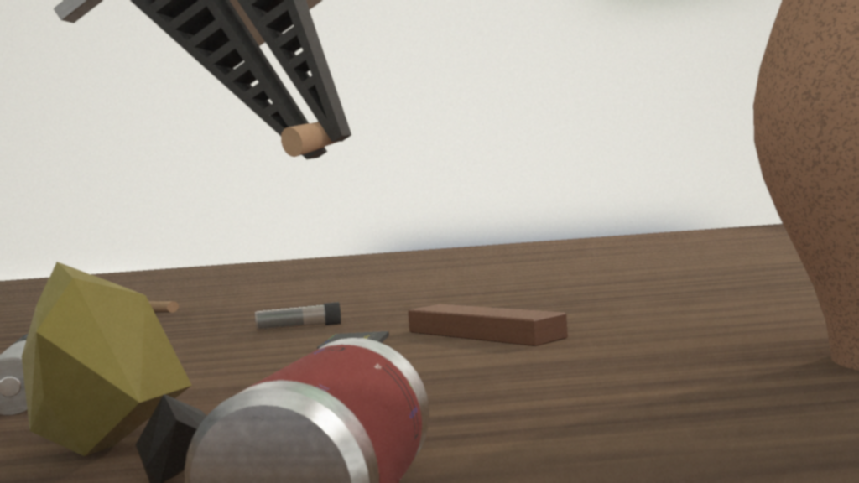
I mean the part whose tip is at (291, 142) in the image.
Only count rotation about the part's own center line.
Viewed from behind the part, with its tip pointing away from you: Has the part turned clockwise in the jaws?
No

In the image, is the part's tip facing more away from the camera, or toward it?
Toward
